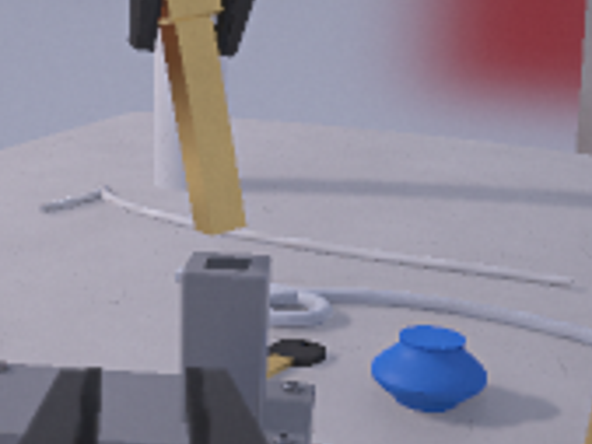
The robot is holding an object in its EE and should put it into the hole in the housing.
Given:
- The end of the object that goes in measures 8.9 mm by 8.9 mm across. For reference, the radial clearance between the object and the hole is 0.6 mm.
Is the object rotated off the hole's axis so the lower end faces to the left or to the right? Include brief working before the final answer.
Lower end at (220, 228)
50 mm back along its center line: (183, 11)
If it were straight, that would be at (223, 8)
The difference has a component of 40.0 px to the left
At about 4.6 px/mm, that's 40.0 / 4.6 = 8.7 mm
Its back end leans asin(8.7 / 50) = 10° that way, so its lower end points to the right
Answer: right
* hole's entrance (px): (227, 263)
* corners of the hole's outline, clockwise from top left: (208, 256), (251, 258), (247, 270), (202, 268)
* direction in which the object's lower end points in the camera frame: [0.18, 0.91, 0.36]
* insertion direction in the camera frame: [0.00, 0.92, 0.39]
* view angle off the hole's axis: 74°
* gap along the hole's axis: 7.3 mm
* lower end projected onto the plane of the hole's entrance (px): (220, 259)
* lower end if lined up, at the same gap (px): (228, 232)
